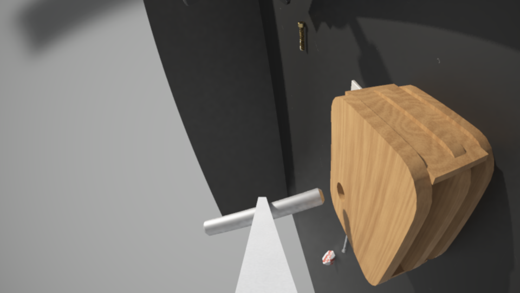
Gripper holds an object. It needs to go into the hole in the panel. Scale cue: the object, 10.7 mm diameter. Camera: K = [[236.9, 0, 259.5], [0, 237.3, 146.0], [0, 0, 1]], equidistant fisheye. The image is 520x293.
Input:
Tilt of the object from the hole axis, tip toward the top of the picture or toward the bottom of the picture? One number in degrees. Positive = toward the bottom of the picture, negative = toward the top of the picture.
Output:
-4
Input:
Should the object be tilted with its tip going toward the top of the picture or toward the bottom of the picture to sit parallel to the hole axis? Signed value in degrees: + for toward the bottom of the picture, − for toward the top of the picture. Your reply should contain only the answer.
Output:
+4
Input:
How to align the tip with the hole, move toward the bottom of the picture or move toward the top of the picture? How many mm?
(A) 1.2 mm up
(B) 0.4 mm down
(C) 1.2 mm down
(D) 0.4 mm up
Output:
C
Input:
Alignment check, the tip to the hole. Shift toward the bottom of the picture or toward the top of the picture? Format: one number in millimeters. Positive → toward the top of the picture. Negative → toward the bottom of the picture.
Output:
-1.2
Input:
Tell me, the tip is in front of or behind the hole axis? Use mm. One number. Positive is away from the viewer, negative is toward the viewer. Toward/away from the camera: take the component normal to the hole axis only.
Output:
+0.7
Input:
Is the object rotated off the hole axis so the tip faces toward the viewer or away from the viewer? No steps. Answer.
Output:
Toward
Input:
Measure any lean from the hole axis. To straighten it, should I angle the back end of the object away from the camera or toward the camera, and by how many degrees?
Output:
Toward the camera, 10 degrees
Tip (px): x=322, y=195
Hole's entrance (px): x=340, y=192
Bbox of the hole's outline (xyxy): [336, 182, 344, 202]
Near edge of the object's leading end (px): x=323, y=195
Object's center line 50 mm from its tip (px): x=247, y=218
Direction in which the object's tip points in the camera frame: [0.94, -0.32, -0.13]
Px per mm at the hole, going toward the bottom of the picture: 1.6
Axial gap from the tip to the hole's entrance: 11.6 mm
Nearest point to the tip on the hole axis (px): x=323, y=196
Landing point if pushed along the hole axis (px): x=339, y=190
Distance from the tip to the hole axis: 1.4 mm
